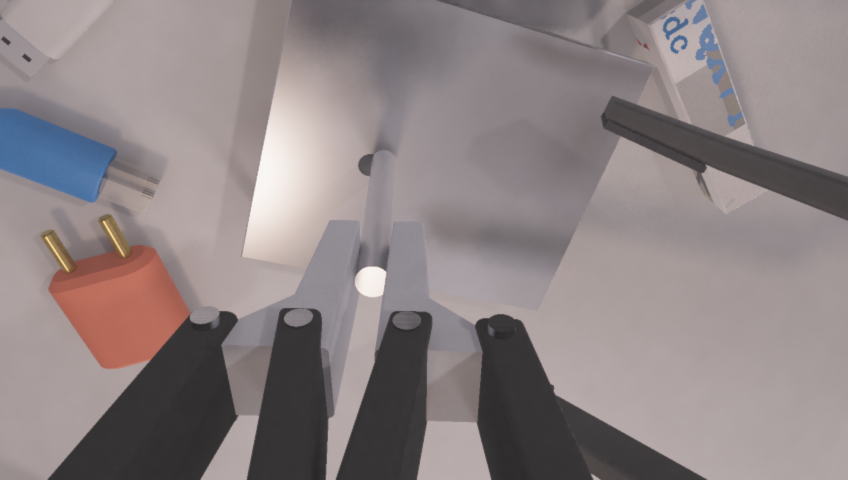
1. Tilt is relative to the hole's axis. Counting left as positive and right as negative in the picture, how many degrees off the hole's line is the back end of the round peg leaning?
6°

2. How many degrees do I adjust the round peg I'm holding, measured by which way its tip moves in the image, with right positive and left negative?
-6°

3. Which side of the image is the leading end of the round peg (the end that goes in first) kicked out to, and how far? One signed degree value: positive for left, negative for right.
-6°

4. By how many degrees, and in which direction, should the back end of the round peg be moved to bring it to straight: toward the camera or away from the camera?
4°, away from the camera

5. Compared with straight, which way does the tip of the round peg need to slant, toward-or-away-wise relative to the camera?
Toward the camera

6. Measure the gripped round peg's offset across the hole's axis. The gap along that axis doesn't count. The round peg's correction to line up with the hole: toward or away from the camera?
Away

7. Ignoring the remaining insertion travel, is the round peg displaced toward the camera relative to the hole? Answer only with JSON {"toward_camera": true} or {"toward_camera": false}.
{"toward_camera": true}

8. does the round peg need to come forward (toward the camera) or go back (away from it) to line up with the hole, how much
back, 2 mm

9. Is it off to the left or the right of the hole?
right

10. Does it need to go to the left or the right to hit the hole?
left
